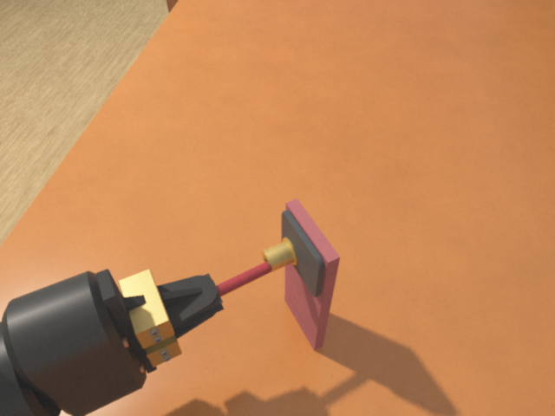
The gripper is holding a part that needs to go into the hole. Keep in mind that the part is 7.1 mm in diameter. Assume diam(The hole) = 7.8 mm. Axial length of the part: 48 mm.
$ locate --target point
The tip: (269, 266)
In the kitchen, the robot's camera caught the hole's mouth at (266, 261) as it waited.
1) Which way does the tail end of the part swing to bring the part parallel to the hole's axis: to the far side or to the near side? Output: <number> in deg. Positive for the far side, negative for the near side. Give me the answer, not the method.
1
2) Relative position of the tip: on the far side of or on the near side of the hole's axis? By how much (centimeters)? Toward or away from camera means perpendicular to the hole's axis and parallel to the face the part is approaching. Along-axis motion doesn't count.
Hard to tell from this view: probably between 1.1 cm to the near side and 0.1 cm to the far side. A closer look or another angle would help.
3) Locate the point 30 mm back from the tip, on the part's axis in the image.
(223, 288)
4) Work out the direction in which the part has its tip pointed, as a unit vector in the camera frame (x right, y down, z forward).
[0.87, -0.38, 0.31]
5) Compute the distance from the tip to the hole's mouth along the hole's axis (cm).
0.0 cm
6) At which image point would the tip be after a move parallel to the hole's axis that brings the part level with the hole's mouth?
(269, 266)
